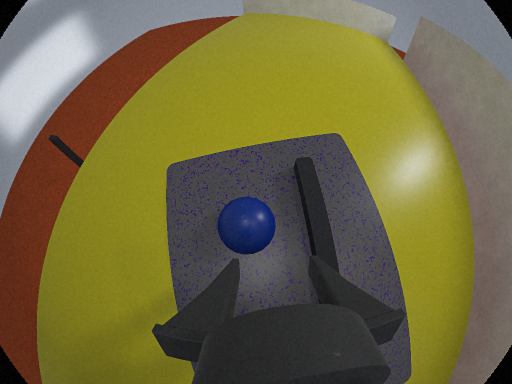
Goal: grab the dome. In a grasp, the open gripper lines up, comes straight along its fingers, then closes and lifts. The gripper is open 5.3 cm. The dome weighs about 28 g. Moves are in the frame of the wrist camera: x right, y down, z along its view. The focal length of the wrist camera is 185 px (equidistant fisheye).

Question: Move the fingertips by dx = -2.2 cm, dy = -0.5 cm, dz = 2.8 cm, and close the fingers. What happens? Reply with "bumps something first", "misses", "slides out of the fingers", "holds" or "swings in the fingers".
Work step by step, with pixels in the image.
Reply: Open fingertips: (217, 249) and (276, 249)
Their height above the table: 0.9 cm
Way in: clear.
The fingers overlap it by 0.6 cm from their tips.
They meet a corner or a slope.
That's too steep for friction to hold.
Answer: slides out of the fingers

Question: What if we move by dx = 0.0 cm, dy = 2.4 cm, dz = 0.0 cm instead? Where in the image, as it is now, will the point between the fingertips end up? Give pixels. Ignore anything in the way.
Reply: (273, 293)

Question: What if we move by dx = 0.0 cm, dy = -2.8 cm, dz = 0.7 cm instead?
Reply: (274, 230)
